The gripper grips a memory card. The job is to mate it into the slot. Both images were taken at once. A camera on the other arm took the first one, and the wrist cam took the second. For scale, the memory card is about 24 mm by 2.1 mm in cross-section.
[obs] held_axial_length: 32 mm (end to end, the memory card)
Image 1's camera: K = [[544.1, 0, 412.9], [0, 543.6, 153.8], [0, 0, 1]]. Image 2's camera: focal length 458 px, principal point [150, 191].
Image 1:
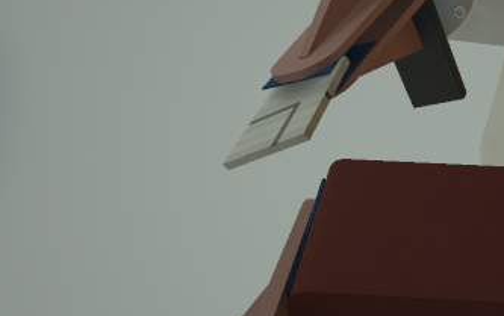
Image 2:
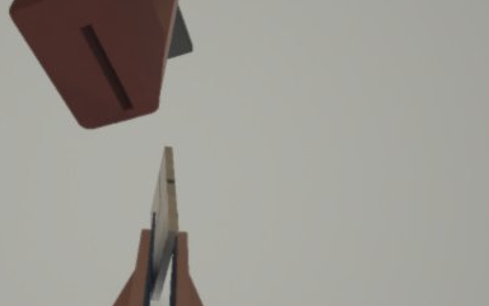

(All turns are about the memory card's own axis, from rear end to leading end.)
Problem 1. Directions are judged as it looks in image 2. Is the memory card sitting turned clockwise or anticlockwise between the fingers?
clockwise
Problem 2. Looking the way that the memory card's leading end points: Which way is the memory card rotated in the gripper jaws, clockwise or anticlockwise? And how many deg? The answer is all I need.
7° clockwise
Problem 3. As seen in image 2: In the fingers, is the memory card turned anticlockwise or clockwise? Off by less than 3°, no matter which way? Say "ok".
clockwise
